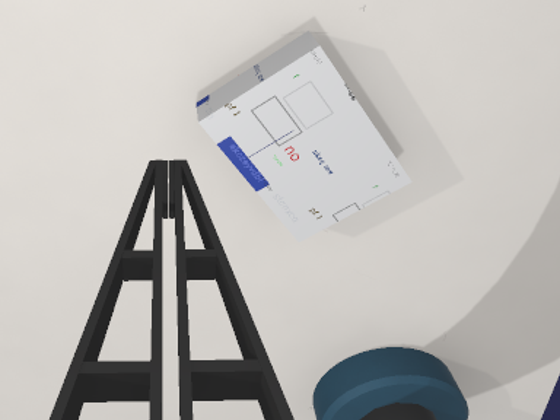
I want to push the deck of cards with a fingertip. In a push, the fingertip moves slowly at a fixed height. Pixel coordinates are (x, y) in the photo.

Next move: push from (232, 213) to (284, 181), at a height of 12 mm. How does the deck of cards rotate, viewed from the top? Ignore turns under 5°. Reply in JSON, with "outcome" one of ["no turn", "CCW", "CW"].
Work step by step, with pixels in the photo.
In the photo, it goes mostly right.
The center of mass is at (303, 142). Projected to the push's height, it's at (305, 146).
The push's line passes below the center of mass.
Pushing right, below the center of mass, turns it counterclockwise.
Answer: {"outcome": "CCW"}
